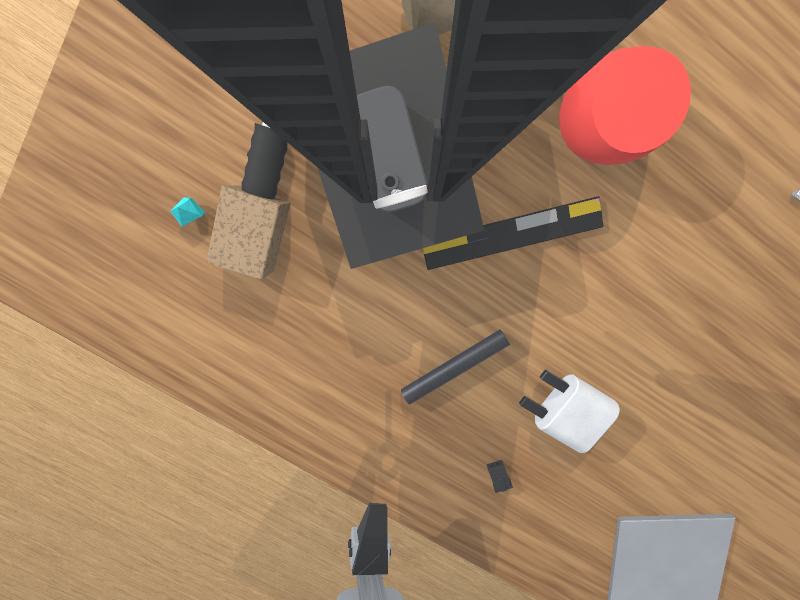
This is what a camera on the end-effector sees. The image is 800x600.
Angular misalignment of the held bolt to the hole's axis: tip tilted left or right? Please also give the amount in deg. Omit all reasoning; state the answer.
left, 4°

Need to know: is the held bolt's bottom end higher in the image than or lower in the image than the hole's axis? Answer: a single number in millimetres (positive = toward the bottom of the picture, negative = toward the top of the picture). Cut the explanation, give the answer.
4.8

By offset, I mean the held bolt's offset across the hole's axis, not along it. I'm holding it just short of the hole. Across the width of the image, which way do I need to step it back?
To the left.

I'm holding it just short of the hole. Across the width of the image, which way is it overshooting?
To the right.

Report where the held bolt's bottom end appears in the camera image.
(395, 194)

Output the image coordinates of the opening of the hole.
(390, 181)

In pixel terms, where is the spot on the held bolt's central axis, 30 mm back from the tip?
(400, 196)

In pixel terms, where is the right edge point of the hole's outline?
(395, 181)

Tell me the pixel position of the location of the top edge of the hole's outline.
(390, 176)

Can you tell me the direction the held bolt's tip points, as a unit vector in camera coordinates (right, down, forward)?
[-0.06, -0.27, 0.96]

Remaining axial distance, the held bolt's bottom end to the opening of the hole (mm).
Can't tell exactly when looking along the axis: roughly 1 to 20 mm. A look from the side would settle it.

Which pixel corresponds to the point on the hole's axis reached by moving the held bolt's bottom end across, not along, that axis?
(389, 181)

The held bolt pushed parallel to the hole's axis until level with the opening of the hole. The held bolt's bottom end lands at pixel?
(396, 193)

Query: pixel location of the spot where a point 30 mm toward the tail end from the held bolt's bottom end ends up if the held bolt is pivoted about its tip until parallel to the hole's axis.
(394, 196)
